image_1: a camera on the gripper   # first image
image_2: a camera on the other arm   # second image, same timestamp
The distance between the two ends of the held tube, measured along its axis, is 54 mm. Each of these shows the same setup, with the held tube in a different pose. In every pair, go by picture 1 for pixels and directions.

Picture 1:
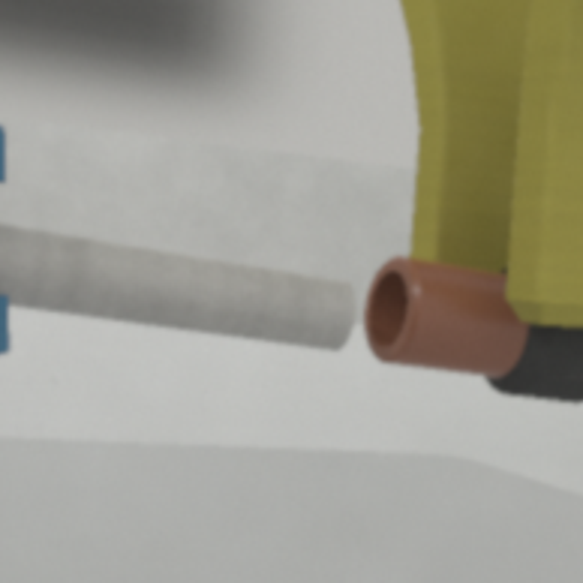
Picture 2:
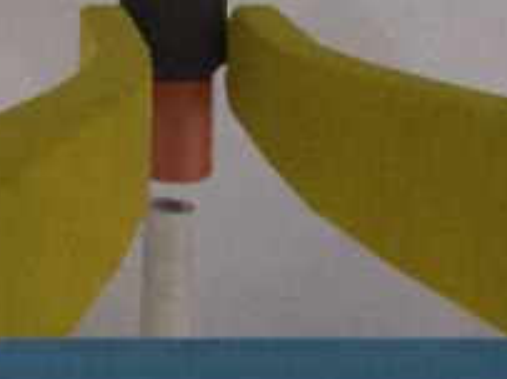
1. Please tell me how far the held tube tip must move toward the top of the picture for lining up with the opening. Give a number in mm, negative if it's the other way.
1
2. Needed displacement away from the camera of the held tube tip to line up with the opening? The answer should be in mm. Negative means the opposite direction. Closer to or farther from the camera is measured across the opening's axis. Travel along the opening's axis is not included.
0
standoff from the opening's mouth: 5 mm

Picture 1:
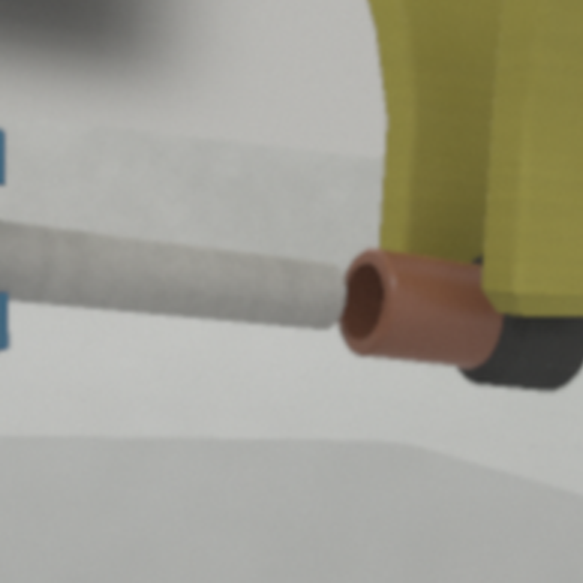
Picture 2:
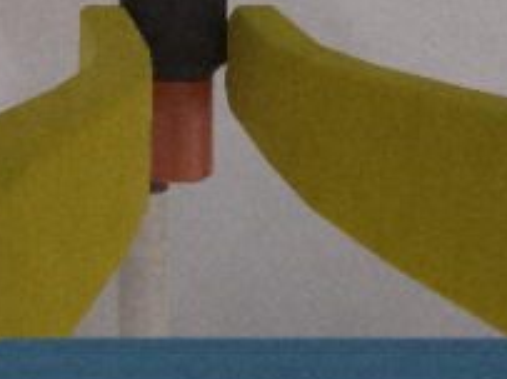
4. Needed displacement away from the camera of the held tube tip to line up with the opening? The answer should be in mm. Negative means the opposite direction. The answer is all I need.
-3
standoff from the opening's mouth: 2 mm

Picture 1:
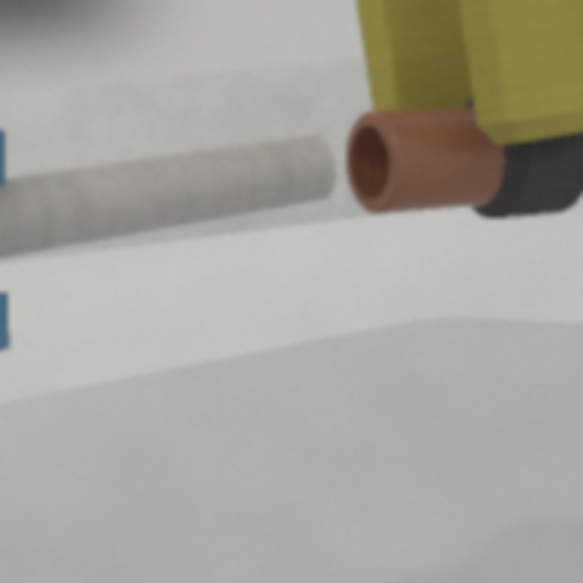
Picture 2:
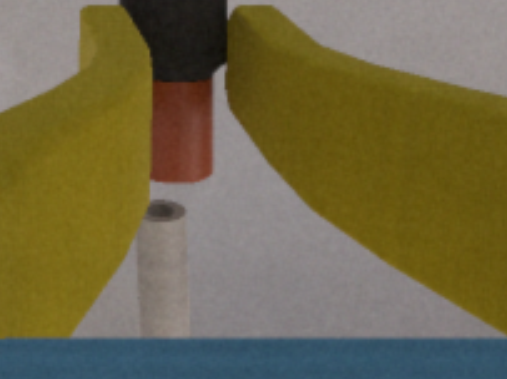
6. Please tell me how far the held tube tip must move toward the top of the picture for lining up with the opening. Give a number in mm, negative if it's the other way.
0
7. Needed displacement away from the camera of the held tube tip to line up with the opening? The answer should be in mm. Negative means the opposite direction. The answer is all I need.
-1
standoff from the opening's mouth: 5 mm

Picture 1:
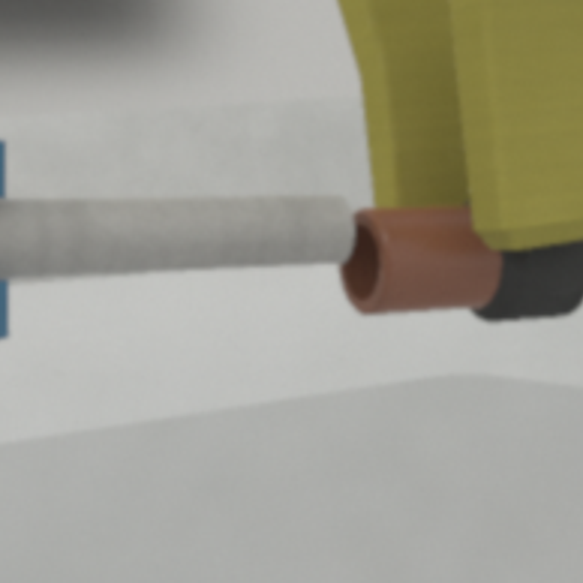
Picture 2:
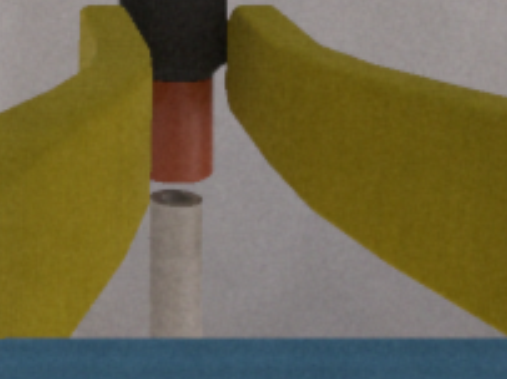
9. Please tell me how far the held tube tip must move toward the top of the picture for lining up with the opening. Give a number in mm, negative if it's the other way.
-3
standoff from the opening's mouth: 2 mm

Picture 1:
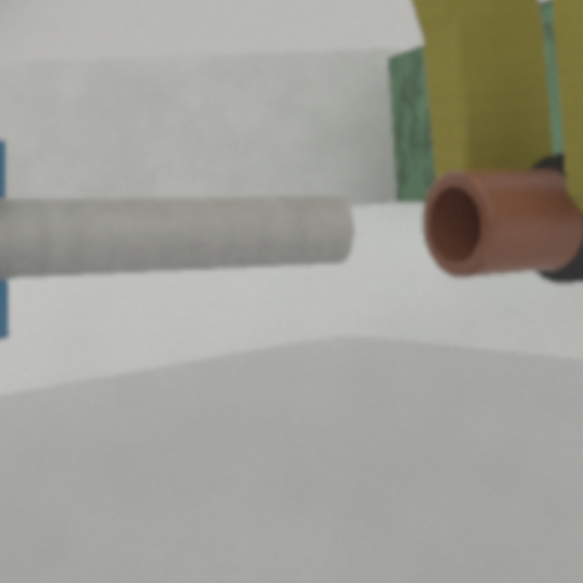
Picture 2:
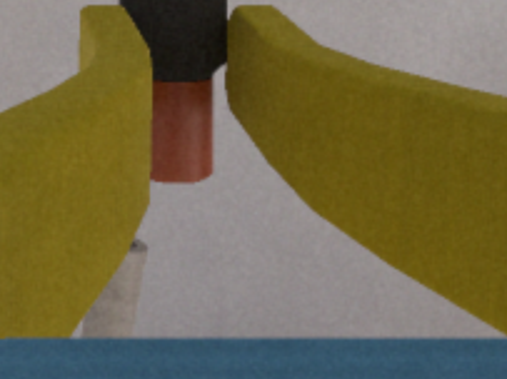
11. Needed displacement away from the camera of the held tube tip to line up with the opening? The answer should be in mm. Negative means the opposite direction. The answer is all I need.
-6
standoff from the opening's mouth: 9 mm

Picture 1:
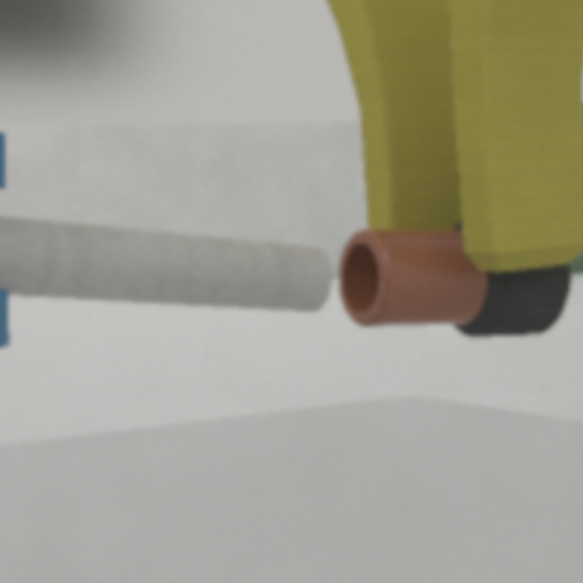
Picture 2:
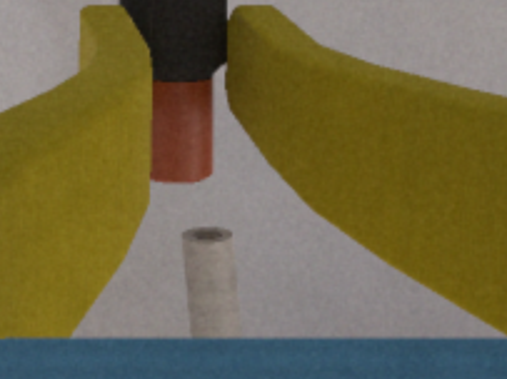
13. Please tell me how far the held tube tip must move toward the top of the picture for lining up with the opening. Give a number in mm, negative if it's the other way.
0
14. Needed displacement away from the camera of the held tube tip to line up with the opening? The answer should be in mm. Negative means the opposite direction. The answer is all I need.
4
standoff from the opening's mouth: 8 mm
